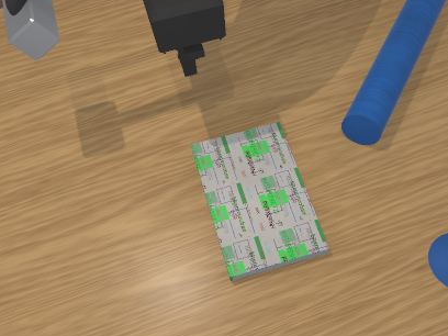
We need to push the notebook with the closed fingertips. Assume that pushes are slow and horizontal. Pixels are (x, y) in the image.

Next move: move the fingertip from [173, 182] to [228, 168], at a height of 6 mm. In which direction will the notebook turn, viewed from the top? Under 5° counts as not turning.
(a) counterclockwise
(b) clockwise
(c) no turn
b

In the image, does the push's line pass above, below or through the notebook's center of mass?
Above it

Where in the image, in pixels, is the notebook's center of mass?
[256, 197]

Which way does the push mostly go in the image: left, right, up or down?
right
